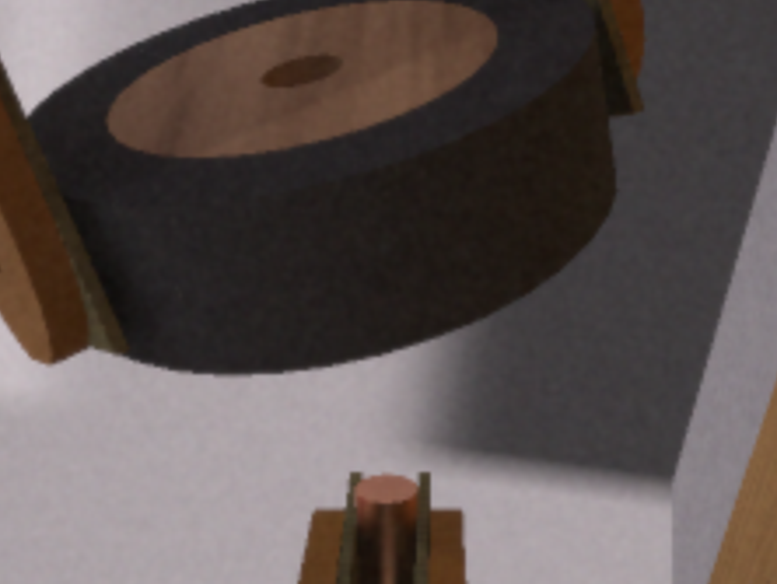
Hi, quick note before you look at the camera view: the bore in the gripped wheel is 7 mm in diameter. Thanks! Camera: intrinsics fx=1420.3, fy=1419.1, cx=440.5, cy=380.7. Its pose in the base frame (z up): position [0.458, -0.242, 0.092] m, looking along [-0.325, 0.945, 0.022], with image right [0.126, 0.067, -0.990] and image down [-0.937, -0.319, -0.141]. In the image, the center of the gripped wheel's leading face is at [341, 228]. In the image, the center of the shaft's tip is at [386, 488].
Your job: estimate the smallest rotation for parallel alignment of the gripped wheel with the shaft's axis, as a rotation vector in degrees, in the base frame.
[0, 10, 10]
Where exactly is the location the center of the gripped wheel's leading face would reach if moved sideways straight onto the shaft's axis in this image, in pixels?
[382, 228]
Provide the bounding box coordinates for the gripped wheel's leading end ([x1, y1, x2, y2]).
[72, 115, 617, 380]
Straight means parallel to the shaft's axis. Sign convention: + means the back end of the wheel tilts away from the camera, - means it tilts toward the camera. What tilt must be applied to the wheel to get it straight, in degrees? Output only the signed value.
+8
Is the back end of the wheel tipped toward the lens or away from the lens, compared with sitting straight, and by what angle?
Toward the lens, 8°
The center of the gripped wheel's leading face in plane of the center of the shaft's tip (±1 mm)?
no
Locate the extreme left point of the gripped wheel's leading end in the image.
[75, 282]
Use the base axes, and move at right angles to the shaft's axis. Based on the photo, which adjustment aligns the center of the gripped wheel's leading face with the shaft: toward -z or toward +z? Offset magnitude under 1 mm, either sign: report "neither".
-z
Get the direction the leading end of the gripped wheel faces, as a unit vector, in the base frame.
[-0.93, 0.24, -0.29]
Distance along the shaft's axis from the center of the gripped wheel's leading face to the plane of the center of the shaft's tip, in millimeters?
26 mm
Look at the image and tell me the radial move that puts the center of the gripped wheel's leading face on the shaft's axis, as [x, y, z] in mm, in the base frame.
[0.5, 0.4, -3.5]
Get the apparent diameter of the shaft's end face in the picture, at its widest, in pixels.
62
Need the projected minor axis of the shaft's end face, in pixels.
28
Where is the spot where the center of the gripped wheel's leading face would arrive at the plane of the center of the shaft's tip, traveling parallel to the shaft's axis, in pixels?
[349, 489]
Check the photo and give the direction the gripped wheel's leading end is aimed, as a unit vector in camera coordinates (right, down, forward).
[0.19, 0.83, 0.52]
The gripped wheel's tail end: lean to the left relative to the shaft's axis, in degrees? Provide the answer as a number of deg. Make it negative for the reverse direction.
11
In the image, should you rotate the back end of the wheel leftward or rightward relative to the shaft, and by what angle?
Rightward, 11°
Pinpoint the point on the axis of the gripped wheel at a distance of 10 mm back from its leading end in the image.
[315, 124]
